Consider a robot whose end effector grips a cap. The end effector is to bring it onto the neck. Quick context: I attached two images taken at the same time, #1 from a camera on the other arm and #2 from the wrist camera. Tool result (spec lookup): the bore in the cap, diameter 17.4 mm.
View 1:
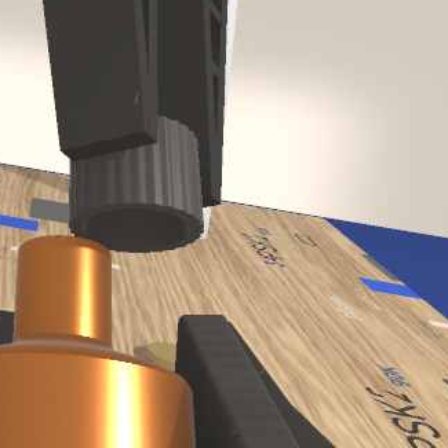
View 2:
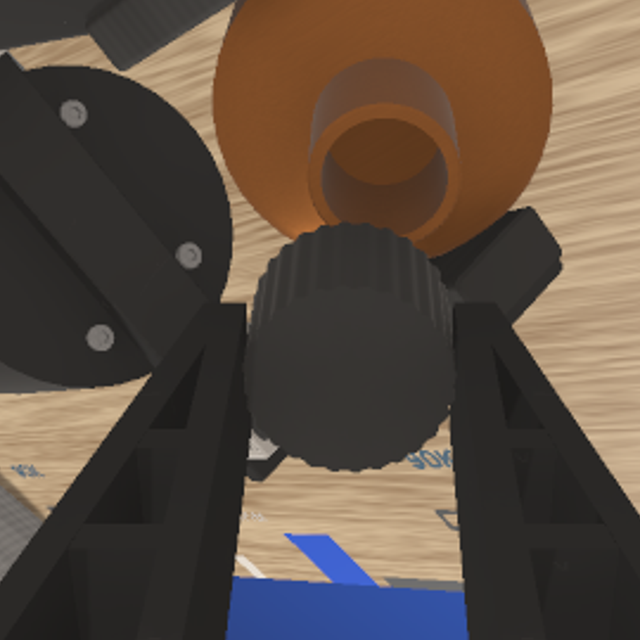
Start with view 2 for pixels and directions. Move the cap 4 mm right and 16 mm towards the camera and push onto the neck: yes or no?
Yes. It's already straight, so go ahead.
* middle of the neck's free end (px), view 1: (64, 252)
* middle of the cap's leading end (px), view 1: (135, 229)
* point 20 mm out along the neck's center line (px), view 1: (66, 152)
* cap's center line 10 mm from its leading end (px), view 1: (133, 174)
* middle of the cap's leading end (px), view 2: (351, 312)
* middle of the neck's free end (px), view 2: (384, 179)
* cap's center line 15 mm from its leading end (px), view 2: (349, 377)
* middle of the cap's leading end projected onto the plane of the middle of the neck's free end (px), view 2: (351, 310)
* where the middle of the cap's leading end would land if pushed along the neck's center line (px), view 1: (135, 231)
